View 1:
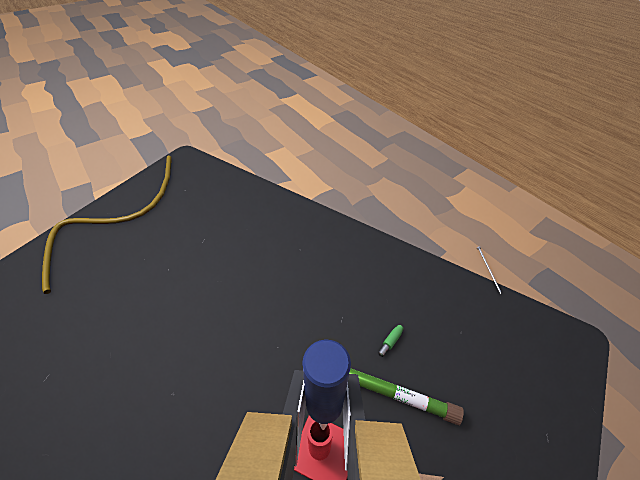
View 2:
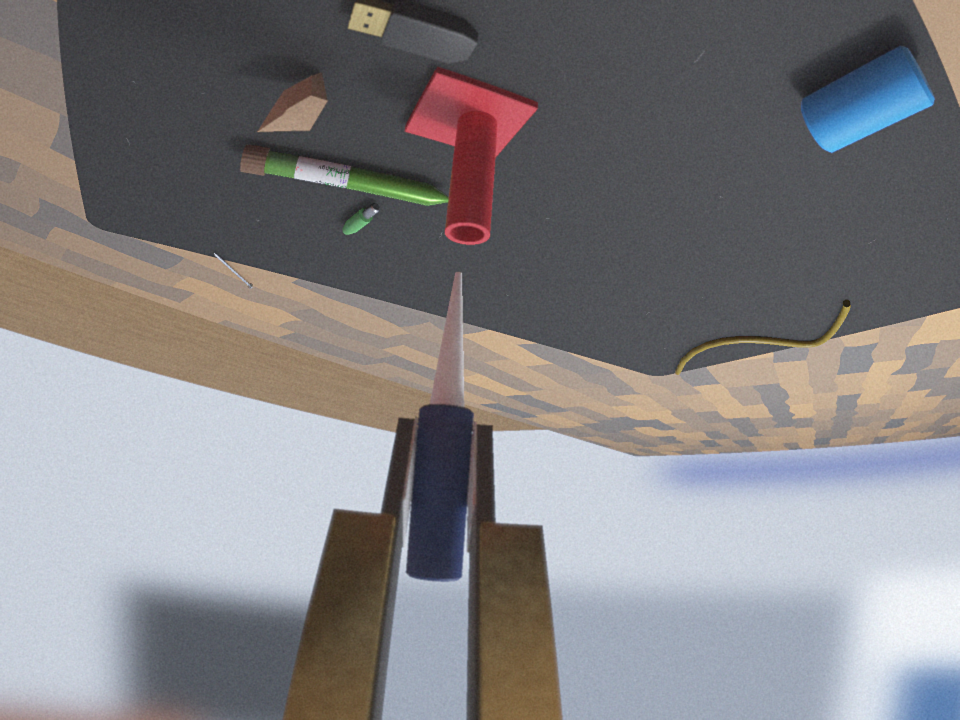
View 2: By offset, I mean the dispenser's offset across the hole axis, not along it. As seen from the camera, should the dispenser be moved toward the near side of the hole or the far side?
far
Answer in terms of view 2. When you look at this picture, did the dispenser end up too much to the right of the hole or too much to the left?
left
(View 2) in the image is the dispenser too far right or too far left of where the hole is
too far left
